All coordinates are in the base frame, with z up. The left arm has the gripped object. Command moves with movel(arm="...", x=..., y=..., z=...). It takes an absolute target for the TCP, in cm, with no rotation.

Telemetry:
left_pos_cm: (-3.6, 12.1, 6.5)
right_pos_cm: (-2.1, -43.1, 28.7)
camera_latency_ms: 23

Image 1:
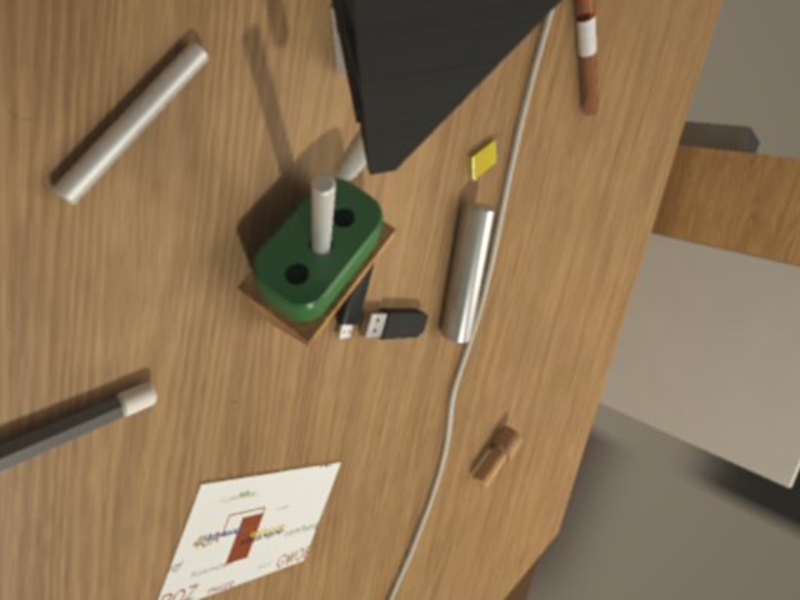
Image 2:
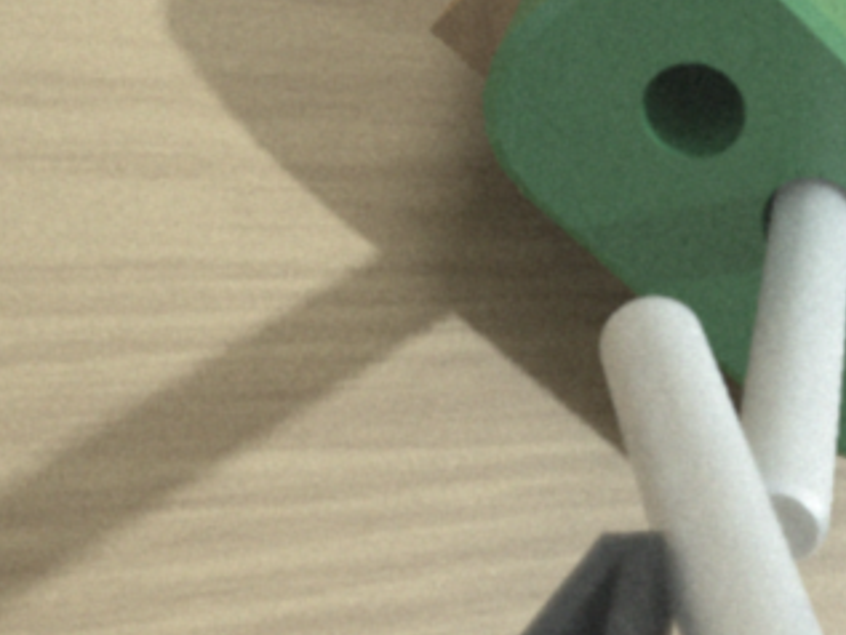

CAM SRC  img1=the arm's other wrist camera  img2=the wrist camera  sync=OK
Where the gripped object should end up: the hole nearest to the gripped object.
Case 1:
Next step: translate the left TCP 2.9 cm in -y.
movel(arm="left", x=-3.6, y=9.2, z=6.5)
